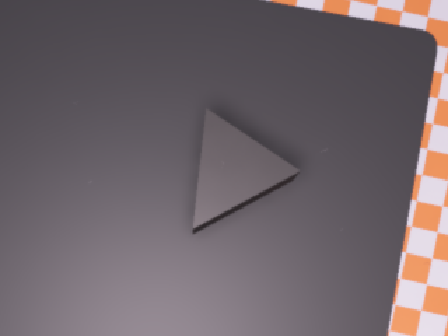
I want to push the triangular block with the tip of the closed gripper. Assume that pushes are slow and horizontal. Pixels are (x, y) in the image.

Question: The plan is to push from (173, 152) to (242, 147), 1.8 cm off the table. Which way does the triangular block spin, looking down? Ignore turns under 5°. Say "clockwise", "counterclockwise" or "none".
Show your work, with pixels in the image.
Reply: In the image, it goes mostly right.
The center of mass is at (231, 174).
The push's line passes above the center of mass.
Pushing right, above the center of mass, turns it clockwise.
Answer: clockwise
